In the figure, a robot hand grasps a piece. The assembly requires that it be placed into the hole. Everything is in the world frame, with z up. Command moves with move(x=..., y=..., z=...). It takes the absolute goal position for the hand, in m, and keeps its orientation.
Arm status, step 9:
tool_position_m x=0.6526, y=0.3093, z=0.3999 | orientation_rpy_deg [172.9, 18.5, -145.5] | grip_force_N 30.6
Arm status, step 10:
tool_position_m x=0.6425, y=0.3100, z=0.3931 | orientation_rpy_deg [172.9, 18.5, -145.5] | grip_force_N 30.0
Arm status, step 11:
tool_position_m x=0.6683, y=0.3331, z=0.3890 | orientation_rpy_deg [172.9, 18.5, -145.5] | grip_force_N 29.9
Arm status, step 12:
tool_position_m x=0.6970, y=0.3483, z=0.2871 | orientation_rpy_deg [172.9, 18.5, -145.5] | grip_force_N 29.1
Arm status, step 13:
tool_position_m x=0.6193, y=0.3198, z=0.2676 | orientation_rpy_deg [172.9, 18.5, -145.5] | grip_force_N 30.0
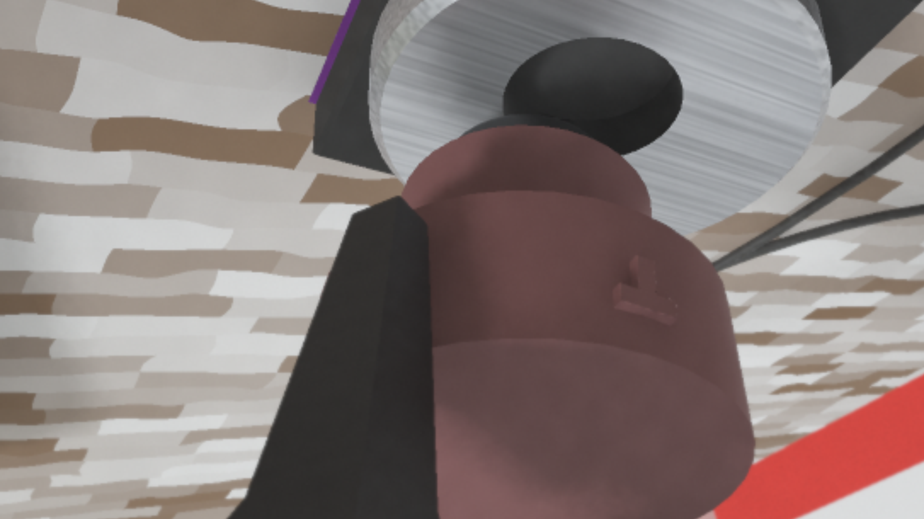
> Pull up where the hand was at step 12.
x=0.6970, y=0.3483, z=0.2871
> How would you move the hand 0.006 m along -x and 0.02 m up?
move(x=0.6133, y=0.3198, z=0.2876)
